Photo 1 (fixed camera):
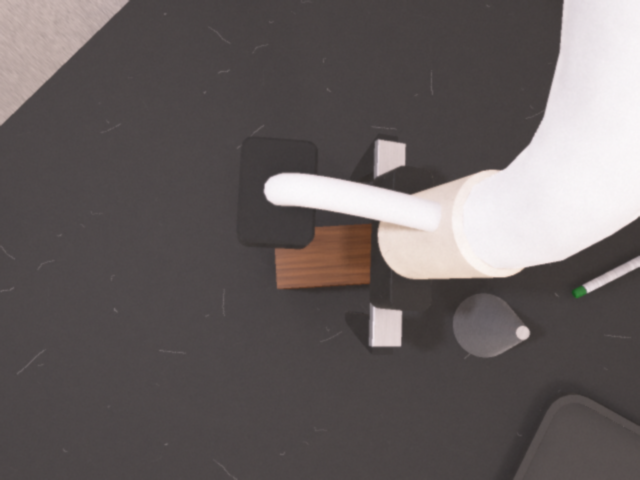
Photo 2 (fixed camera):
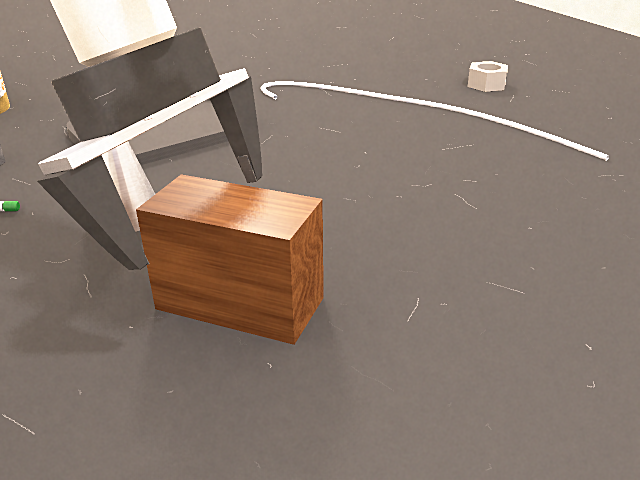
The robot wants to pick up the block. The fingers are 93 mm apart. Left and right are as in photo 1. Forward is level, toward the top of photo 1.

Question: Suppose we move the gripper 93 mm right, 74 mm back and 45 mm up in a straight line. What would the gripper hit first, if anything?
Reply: Nothing
